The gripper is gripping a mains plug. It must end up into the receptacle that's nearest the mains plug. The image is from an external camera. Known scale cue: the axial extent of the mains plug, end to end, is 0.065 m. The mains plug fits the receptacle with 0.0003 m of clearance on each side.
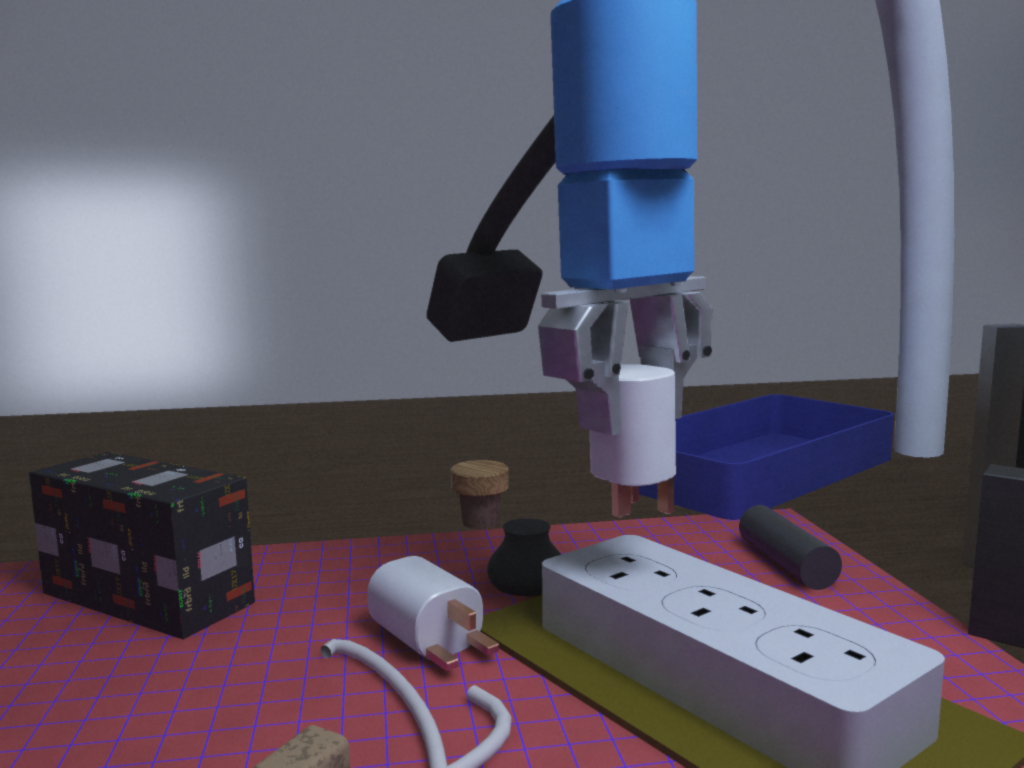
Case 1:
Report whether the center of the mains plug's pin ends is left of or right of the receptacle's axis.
Right

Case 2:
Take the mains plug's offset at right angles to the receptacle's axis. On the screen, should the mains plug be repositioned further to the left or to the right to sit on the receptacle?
It should be repositioned further to the left.

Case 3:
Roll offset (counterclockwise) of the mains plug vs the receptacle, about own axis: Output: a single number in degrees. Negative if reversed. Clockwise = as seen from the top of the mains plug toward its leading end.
0

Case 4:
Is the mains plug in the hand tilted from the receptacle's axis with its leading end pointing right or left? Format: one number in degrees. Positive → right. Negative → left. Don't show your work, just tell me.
+2

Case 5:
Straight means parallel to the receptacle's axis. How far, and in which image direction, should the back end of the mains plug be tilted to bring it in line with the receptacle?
2° to the right

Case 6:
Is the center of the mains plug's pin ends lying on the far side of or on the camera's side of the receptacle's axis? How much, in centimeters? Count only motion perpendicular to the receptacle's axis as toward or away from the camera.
0.4 cm to the camera's side

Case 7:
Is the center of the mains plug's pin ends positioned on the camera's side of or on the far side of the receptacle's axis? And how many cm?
0.4 cm to the camera's side
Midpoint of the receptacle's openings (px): [630, 571]
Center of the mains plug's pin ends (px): [633, 511]
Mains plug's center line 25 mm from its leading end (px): [632, 458]
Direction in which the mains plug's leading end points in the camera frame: [0.05, 0.98, 0.19]
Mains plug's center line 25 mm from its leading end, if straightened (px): [634, 458]
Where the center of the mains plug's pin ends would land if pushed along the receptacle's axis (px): [632, 574]
